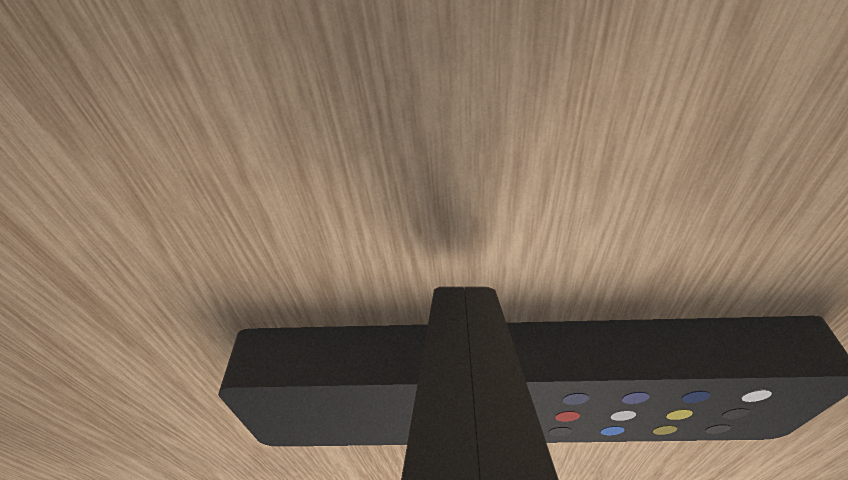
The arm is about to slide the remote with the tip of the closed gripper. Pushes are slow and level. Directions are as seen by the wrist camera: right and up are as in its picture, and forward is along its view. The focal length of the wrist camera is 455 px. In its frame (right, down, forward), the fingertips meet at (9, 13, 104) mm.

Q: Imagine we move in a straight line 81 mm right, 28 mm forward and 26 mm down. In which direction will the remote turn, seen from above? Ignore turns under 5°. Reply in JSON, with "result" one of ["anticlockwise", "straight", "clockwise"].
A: {"result": "clockwise"}

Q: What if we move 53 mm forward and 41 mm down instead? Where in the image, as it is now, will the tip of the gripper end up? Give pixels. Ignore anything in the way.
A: (449, 395)

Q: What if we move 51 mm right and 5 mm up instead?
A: (684, 273)

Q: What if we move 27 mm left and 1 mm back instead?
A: (346, 296)

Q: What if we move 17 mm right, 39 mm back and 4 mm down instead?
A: (608, 354)

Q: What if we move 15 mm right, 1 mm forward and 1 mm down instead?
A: (526, 299)

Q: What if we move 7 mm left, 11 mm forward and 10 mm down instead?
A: (429, 332)

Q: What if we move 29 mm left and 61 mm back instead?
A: (213, 375)
